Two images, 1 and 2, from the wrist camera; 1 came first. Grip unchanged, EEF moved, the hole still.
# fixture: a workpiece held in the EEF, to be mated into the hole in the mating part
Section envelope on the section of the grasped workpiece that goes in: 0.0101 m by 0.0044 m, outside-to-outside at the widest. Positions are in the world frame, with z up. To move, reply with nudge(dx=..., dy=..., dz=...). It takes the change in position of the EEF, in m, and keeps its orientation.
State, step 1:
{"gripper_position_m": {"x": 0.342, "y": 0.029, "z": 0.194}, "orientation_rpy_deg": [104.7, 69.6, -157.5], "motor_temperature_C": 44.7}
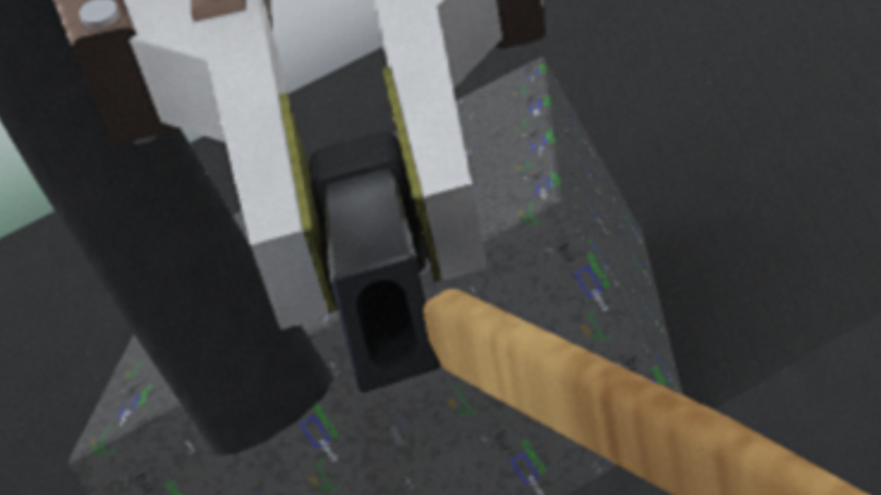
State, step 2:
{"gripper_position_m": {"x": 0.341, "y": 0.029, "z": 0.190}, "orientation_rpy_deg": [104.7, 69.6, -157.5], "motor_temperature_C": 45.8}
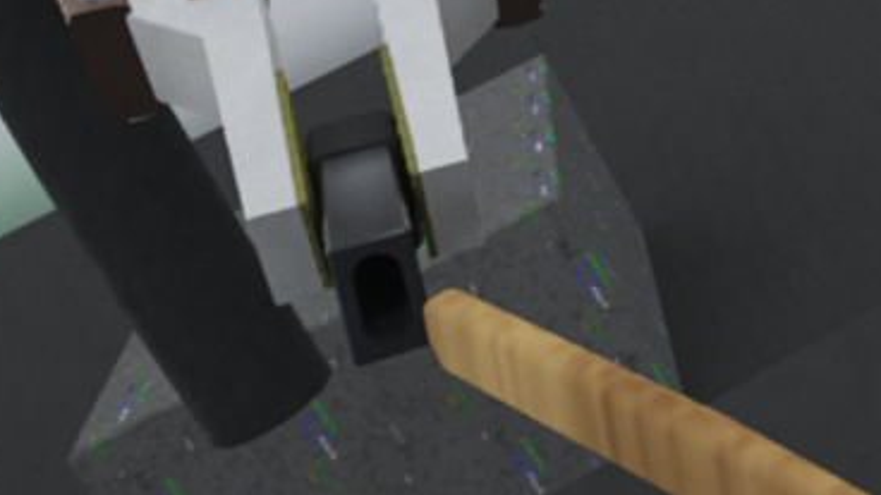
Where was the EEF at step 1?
{"x": 0.342, "y": 0.029, "z": 0.194}
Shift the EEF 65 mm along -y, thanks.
nudge(dx=0.000, dy=-0.065, dz=0.000)
